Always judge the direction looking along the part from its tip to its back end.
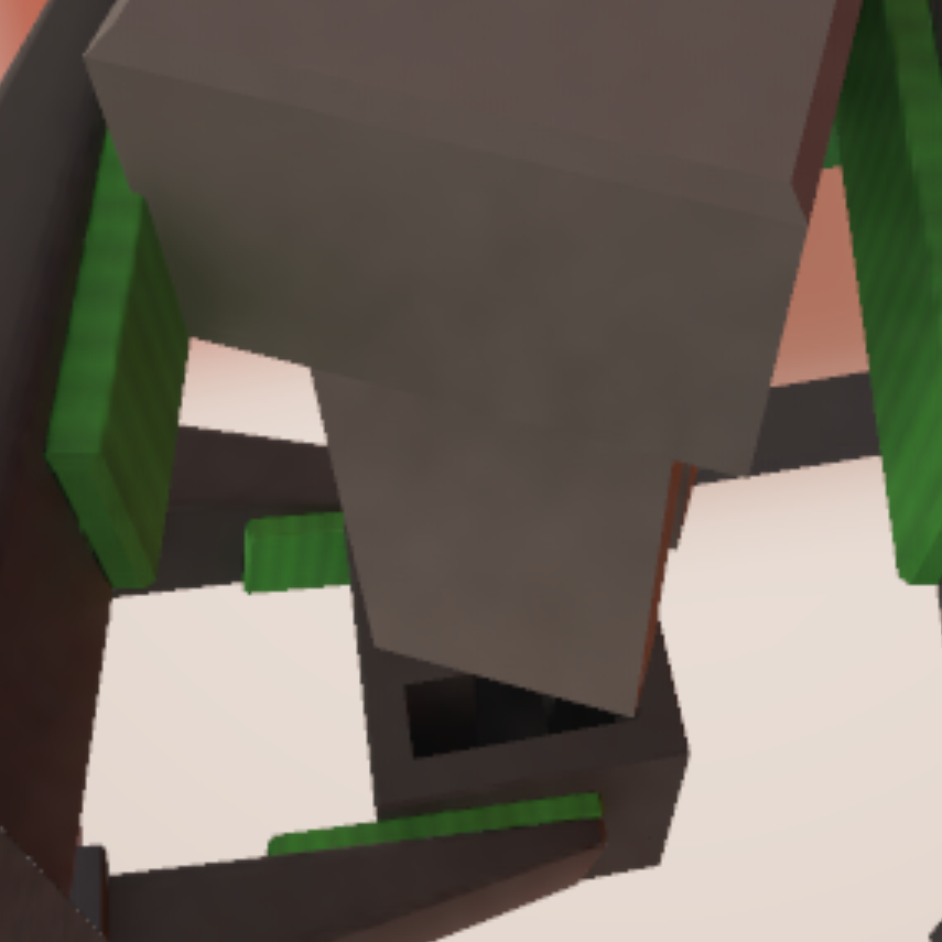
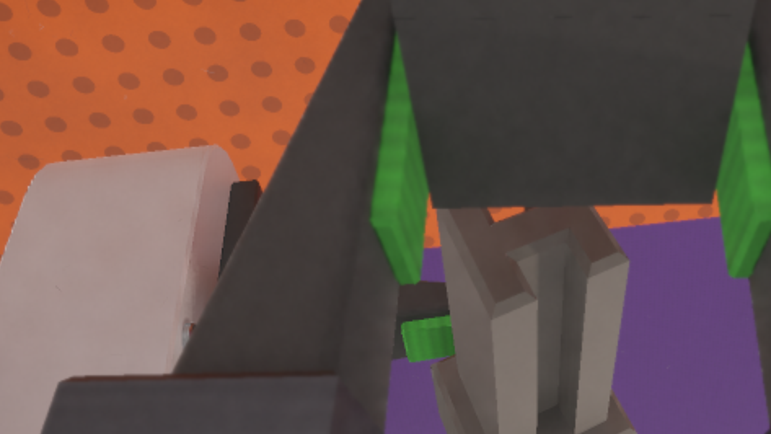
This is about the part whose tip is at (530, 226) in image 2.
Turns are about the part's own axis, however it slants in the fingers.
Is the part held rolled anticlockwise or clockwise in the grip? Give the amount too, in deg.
16° anticlockwise
